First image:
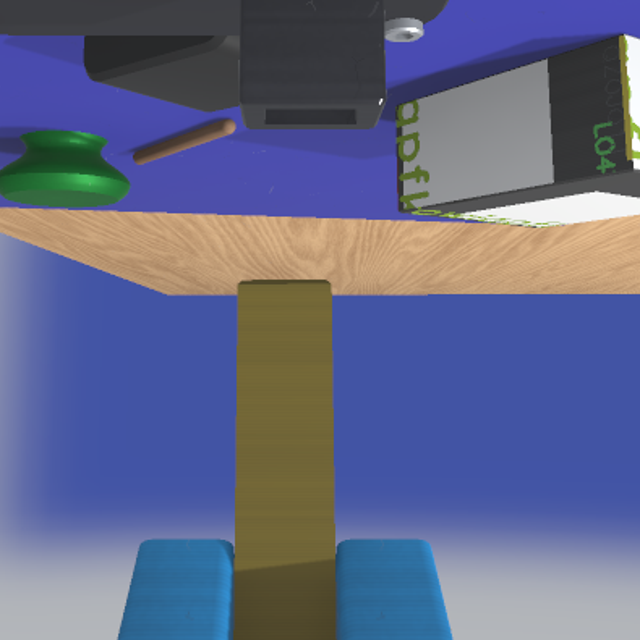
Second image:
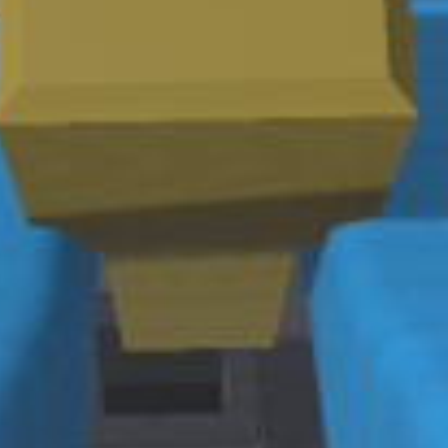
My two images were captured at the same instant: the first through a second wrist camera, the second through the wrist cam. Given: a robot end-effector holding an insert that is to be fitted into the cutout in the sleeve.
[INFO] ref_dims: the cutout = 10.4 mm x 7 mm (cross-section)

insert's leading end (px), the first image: [284, 283]
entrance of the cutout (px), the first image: [311, 117]
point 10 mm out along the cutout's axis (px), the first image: [311, 206]
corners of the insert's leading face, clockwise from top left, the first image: [242, 280], [326, 279], [324, 287], [244, 287]
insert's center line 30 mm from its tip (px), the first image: [285, 584]
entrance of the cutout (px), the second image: [157, 367]
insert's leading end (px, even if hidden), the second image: [197, 302]
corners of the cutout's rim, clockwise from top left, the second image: [88, 323], [225, 320], [228, 412], [88, 416]
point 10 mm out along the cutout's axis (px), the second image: [155, 334]
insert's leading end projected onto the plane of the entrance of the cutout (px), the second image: [197, 368]
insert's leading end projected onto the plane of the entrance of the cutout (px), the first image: [284, 116]
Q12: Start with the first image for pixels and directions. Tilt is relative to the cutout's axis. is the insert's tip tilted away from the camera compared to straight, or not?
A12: yes
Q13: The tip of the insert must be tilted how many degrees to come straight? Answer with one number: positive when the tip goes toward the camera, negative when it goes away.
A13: +4°
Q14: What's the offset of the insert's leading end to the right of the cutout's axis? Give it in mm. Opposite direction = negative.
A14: -3.0
